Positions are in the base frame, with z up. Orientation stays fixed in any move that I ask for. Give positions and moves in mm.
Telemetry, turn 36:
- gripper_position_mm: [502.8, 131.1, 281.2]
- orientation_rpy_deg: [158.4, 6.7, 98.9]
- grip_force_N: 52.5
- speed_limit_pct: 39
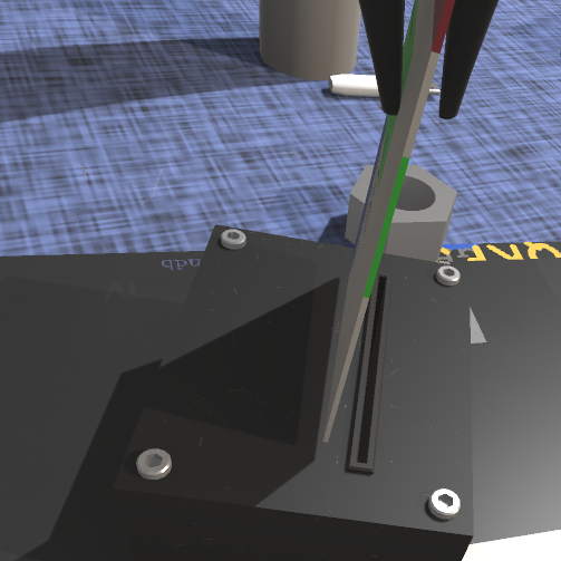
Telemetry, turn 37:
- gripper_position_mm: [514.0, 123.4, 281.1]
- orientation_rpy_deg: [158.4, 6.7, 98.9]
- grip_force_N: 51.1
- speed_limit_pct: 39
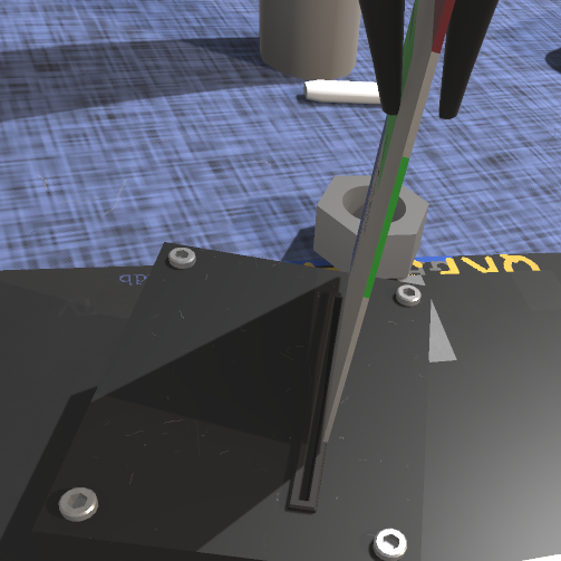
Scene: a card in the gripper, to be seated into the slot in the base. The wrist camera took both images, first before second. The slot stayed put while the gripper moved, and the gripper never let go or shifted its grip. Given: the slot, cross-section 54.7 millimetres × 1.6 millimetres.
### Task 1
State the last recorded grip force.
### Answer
51.1 N
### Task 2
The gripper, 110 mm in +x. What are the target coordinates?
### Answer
[624.0, 123.4, 281.1]
